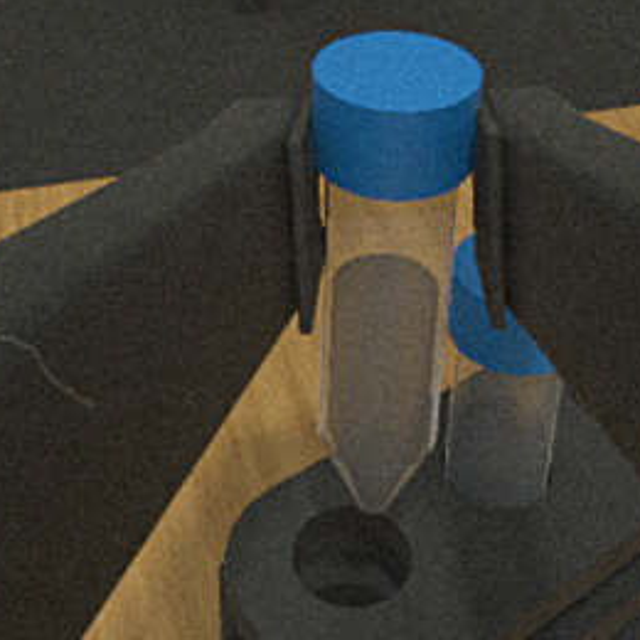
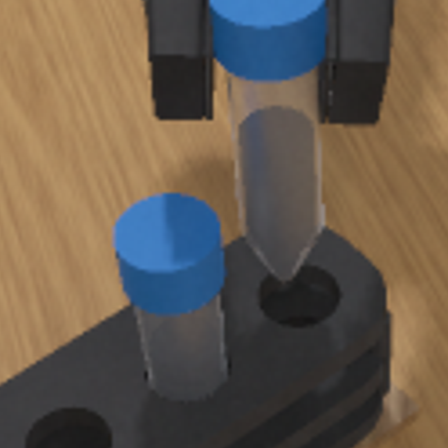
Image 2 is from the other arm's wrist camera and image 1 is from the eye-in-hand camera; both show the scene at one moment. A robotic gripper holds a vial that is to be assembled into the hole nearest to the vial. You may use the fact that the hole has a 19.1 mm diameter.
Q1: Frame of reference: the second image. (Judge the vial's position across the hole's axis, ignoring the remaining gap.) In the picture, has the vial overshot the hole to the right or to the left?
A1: It has overshot to the left.

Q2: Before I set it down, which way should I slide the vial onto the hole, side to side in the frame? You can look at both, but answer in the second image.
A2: Right

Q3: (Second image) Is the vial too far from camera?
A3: No
